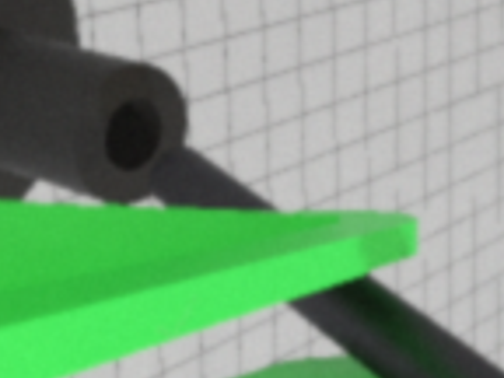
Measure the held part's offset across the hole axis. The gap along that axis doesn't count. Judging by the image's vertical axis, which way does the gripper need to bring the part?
Up
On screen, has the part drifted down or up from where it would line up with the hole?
Down
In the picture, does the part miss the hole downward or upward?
It misses downward in the picture.
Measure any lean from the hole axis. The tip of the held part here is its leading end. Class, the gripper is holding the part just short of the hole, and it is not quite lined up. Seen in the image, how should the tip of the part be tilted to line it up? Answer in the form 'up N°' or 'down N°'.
down 12°
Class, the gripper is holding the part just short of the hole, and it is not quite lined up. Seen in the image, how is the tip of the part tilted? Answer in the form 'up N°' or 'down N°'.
up 12°
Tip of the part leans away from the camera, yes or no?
Yes
